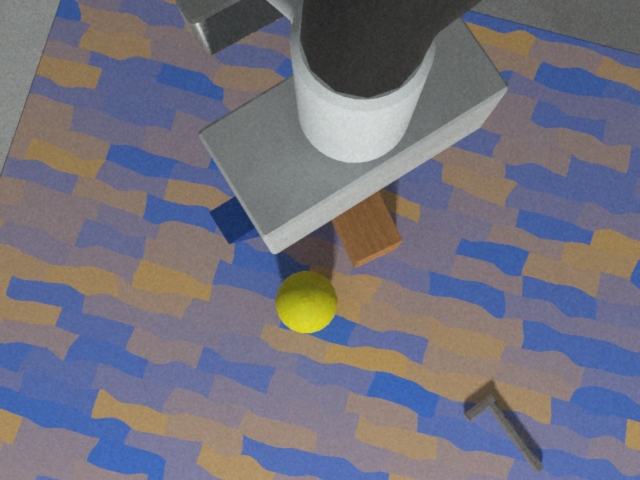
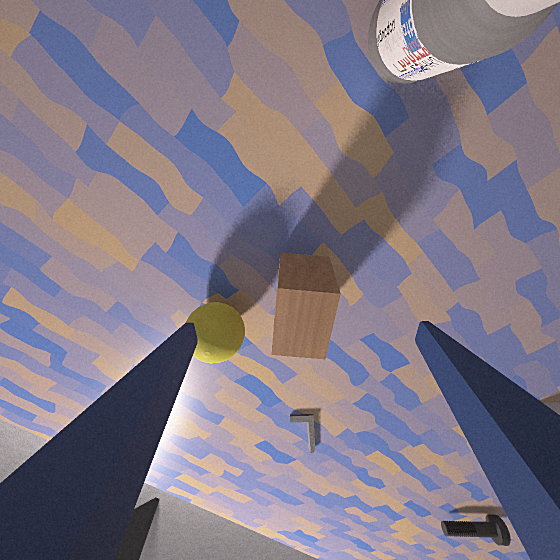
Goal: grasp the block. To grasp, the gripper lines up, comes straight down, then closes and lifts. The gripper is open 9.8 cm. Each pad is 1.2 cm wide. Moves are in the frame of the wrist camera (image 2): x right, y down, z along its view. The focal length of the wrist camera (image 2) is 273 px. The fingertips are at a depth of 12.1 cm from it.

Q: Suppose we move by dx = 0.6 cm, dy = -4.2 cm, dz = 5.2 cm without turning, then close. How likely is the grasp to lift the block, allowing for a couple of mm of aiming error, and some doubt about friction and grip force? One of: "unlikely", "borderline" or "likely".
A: unlikely
